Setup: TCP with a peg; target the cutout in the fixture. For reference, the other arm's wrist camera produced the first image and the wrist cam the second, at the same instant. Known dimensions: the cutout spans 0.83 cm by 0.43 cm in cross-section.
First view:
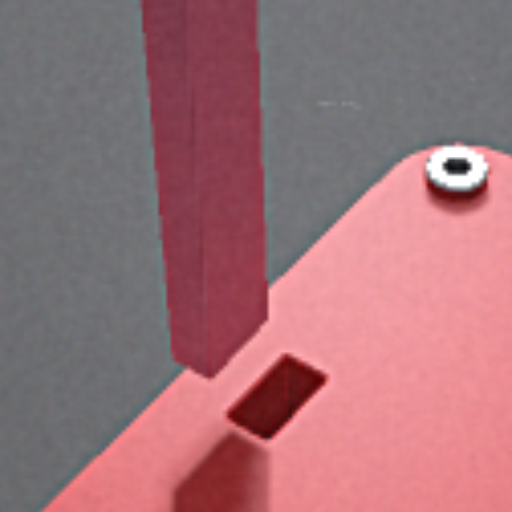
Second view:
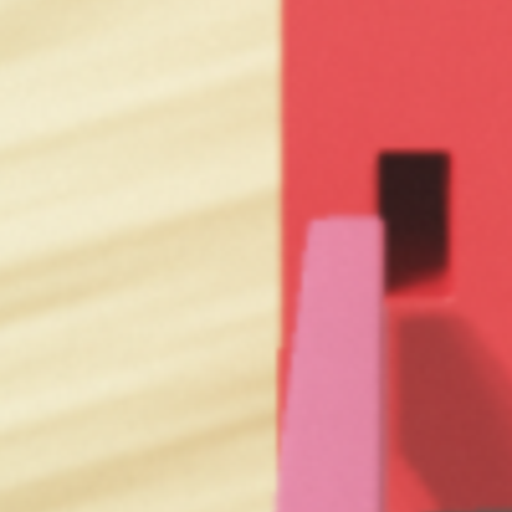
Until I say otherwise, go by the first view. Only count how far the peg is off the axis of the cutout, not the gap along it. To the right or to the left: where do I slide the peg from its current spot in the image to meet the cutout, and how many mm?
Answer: To the right, 4.4 mm
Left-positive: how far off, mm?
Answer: 4.4 mm
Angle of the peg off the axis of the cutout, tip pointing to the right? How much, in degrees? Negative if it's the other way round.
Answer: 0
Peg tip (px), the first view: (220,338)
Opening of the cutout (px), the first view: (276,396)
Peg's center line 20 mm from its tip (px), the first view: (209,155)
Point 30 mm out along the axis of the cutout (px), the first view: (271,121)
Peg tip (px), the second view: (347,292)
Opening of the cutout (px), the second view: (414,226)
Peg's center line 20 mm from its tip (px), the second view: (342,388)
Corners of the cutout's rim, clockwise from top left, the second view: (376,152), (452,152), (452,300), (376,300)
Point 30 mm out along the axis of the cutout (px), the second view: (420,346)
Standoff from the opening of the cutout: 6.8 mm
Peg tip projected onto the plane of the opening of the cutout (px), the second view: (349,268)
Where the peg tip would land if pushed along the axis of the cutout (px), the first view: (223,393)
